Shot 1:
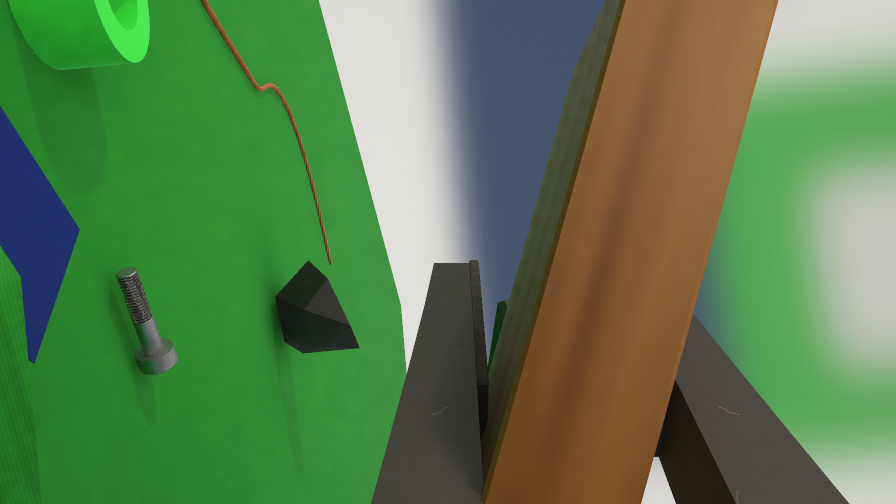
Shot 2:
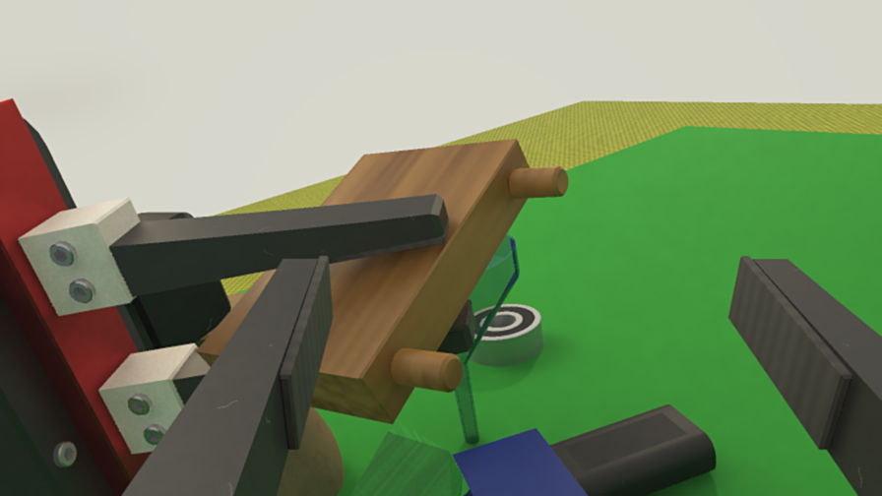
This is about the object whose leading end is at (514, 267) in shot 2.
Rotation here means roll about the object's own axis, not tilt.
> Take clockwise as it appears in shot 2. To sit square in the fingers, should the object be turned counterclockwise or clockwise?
clockwise

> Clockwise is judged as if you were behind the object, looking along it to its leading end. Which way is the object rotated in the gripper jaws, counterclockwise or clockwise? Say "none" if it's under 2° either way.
clockwise

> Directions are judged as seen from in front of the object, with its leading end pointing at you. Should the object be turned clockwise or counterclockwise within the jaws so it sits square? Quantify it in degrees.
clockwise, 15.8°

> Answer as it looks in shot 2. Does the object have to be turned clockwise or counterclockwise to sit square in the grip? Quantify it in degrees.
clockwise, 15.8°
